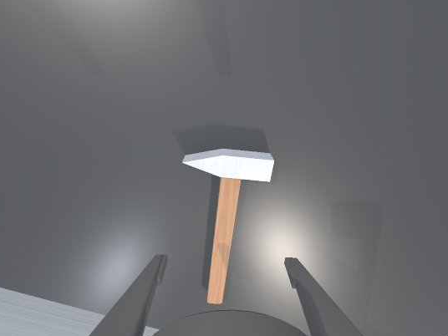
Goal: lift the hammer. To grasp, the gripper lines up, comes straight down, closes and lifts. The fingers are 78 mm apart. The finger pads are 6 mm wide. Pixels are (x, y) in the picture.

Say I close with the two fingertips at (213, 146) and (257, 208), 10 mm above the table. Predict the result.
It's held firmly, and lifts cleanly.
